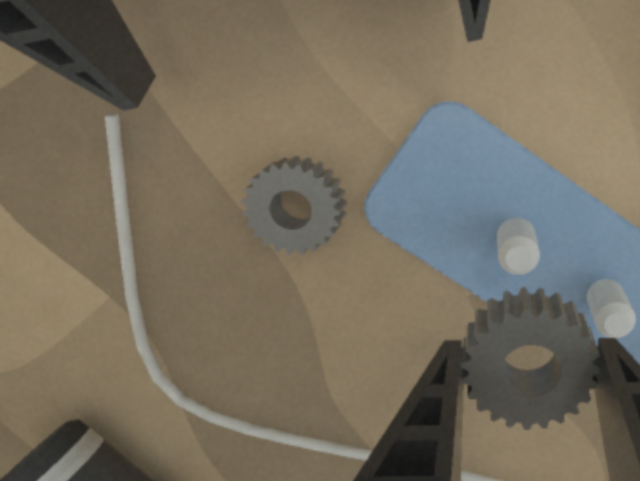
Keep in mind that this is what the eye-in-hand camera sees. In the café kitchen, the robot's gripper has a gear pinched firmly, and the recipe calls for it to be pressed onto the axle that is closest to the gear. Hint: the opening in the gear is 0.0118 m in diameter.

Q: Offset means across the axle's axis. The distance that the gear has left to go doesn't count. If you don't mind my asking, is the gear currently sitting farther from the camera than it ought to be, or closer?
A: farther
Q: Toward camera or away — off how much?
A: 5 mm away from the camera.
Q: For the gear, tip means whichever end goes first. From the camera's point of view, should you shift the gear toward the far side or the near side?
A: The near side
